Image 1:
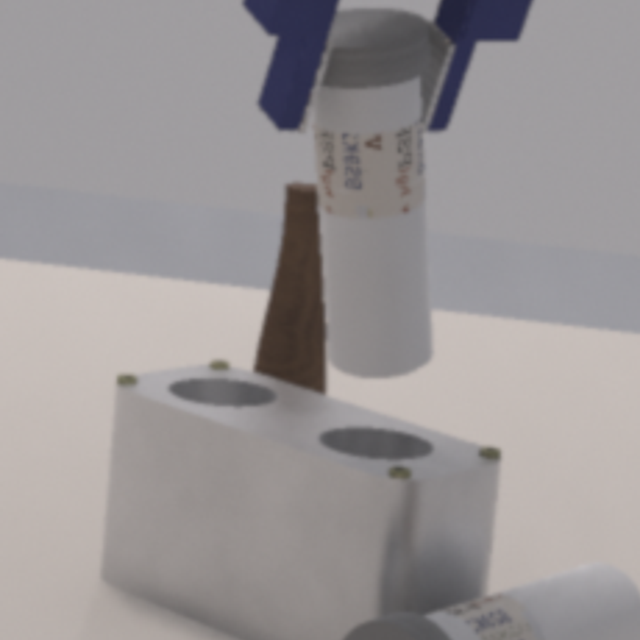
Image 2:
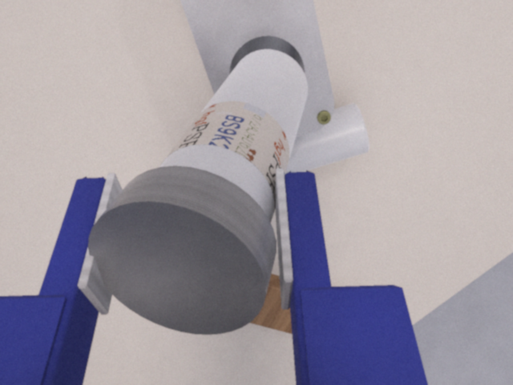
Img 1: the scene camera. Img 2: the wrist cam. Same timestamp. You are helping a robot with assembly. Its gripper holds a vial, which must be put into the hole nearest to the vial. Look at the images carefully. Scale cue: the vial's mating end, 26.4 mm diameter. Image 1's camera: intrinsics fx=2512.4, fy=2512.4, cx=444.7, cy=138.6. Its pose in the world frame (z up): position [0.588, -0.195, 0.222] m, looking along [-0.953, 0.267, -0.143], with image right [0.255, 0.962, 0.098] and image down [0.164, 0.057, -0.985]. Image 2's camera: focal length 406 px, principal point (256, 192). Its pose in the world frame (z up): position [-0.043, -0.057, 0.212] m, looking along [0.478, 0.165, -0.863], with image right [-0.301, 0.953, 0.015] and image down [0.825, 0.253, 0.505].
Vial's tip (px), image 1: (381, 358)
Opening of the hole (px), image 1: (376, 443)
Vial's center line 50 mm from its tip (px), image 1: (370, 172)
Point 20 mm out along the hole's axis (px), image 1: (383, 366)
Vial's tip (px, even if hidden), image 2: (269, 87)
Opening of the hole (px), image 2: (267, 75)
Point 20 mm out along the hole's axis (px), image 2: (269, 90)
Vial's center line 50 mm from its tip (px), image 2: (231, 163)
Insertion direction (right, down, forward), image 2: [-0.02, -0.50, 0.86]
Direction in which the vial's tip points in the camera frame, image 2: [0.21, -0.57, 0.79]
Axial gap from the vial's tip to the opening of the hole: 21.6 mm
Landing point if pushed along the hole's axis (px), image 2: (267, 72)
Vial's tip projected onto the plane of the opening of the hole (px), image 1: (373, 441)

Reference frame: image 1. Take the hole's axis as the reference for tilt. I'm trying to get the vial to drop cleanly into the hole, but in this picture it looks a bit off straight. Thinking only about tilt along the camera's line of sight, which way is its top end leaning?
Toward the camera

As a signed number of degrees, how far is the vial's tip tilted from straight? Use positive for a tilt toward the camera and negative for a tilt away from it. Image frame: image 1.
-12°

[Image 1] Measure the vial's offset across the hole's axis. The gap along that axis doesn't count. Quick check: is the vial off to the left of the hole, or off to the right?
It's off to the left.

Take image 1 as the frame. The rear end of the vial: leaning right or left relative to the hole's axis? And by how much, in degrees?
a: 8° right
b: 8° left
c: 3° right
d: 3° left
b

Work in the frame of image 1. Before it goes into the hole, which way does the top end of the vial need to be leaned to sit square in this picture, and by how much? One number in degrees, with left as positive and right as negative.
-8°
